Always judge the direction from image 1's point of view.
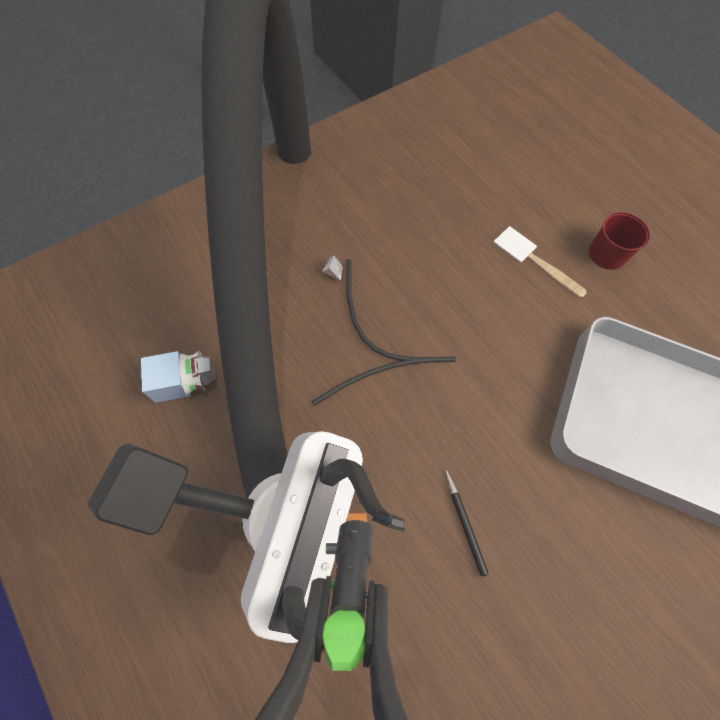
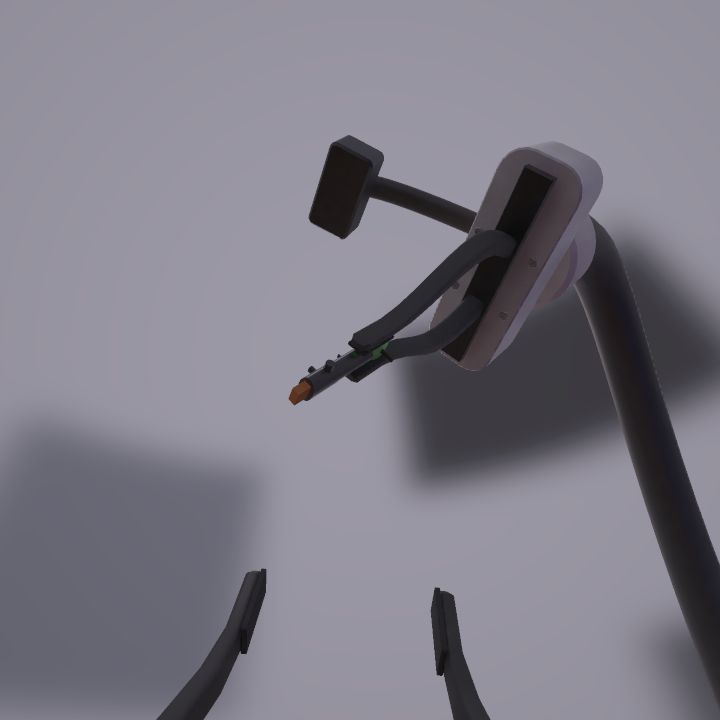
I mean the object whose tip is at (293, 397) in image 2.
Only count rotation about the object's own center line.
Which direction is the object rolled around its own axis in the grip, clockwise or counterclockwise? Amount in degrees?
counterclockwise, 8°
